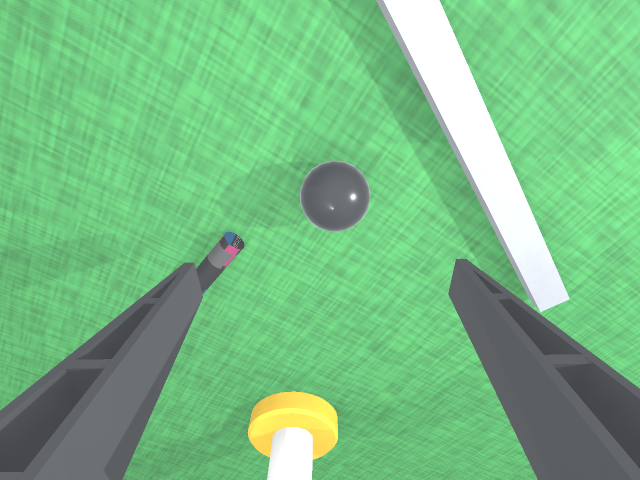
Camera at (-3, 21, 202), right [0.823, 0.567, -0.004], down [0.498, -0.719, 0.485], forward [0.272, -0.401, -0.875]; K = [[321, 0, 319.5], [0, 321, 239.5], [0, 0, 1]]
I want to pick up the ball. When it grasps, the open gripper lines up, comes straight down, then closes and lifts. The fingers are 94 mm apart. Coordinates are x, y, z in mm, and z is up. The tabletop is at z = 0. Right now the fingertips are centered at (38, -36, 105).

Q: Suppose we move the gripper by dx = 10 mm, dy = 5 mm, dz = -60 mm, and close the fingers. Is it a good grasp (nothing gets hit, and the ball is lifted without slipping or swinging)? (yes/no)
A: no

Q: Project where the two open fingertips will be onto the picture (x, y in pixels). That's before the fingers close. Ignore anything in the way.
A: (256, 216) and (431, 213)

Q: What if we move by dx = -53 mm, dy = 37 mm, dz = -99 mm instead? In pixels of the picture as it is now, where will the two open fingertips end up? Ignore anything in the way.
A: (197, 84) and (367, 80)

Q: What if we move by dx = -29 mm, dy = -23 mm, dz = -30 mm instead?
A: (141, 246) and (346, 243)

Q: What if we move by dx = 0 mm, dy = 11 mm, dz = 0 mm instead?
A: (211, 260) and (475, 256)

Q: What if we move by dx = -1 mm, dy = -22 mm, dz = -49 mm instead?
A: (209, 252) and (387, 249)
